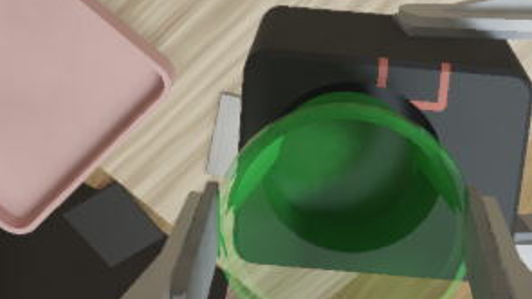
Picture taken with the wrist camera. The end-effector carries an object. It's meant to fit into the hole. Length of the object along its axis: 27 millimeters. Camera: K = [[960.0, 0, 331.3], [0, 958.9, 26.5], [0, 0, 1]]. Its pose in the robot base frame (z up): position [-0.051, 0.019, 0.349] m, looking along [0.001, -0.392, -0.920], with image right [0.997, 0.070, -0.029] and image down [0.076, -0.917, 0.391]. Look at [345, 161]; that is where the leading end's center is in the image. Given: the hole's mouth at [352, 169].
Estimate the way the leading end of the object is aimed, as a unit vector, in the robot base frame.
[0.00, -0.15, -0.99]
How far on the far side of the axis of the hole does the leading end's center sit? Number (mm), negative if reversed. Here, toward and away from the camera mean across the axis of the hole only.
-1.6
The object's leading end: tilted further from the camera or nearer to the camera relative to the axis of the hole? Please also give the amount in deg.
0°
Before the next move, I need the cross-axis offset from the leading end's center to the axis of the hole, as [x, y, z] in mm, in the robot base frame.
[1.3, -1.5, 0.2]
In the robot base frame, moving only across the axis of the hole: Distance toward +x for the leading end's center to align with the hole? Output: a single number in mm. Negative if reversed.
1.3
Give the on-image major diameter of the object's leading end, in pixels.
145 px
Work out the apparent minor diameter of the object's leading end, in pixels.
135 px
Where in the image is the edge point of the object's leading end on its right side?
[418, 161]
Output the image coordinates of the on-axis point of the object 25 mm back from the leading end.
[344, 224]
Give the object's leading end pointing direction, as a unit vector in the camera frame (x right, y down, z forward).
[0.02, -0.24, 0.97]
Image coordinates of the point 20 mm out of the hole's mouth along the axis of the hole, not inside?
[352, 219]
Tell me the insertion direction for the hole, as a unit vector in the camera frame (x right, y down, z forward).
[0.02, -0.25, 0.97]
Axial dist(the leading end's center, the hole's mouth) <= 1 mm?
yes
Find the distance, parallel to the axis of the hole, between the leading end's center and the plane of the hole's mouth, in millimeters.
0.2 mm
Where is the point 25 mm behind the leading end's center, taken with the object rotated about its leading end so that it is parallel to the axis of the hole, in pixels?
[344, 224]
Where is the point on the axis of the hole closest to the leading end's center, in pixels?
[352, 169]
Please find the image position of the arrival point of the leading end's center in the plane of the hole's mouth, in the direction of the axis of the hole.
[345, 160]
